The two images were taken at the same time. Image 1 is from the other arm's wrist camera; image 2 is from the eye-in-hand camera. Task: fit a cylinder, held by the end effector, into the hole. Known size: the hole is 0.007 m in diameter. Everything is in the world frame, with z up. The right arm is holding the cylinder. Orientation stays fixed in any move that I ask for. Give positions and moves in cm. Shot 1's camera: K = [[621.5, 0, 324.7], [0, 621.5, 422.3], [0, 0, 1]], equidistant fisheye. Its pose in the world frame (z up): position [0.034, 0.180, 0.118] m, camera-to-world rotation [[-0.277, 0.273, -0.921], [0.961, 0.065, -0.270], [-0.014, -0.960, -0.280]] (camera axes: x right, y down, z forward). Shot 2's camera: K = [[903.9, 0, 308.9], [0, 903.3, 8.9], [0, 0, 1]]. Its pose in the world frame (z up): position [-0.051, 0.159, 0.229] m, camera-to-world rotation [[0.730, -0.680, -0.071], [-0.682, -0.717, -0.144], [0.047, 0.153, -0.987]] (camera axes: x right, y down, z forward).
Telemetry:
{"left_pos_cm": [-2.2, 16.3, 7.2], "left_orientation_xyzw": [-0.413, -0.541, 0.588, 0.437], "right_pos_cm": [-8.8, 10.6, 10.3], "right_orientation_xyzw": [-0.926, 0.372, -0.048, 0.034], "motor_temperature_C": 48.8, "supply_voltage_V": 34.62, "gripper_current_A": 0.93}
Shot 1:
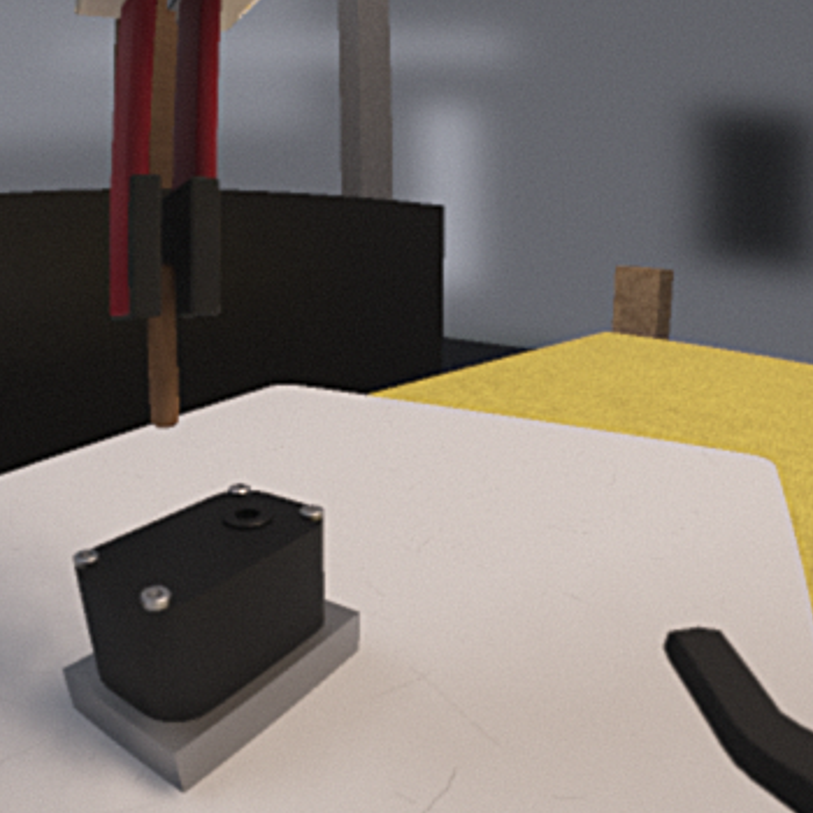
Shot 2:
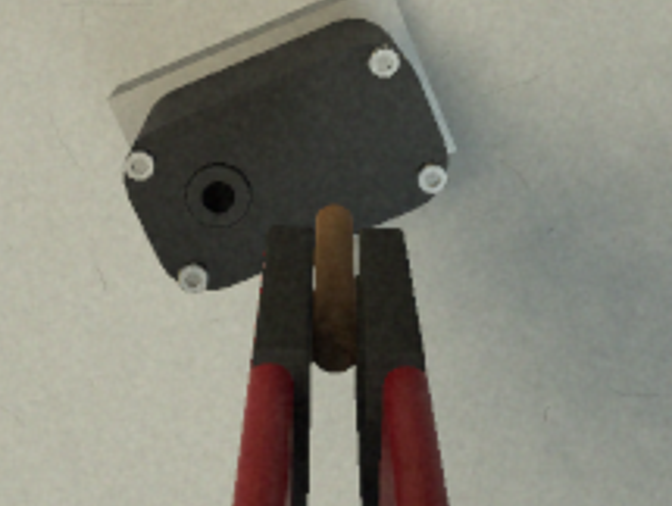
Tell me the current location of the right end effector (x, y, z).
[-8.8, 10.6, 10.3]
